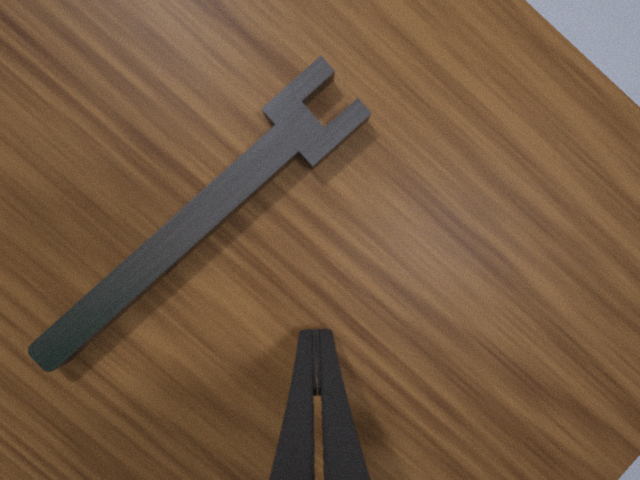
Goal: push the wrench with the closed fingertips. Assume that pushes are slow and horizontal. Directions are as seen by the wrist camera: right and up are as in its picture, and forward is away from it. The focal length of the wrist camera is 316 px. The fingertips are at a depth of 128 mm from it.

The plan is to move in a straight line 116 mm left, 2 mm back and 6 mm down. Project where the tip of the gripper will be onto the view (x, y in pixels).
(24, 349)

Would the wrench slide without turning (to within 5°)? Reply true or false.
false

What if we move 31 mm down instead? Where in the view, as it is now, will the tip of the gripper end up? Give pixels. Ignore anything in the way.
(315, 408)

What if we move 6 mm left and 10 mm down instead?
(300, 356)
